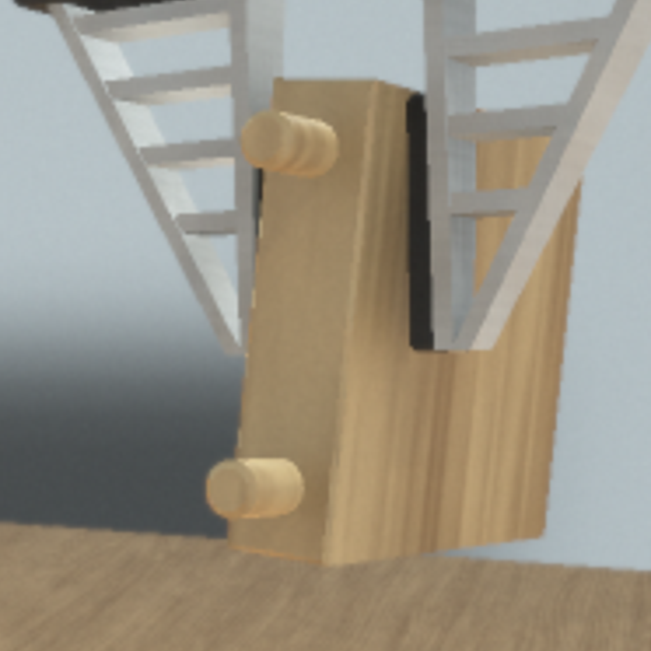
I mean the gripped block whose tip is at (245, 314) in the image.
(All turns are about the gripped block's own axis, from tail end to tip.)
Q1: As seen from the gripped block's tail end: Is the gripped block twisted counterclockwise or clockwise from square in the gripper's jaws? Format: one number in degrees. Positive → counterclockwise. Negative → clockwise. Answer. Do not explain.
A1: 7

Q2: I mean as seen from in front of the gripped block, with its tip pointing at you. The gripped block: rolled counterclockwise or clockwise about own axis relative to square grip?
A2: clockwise
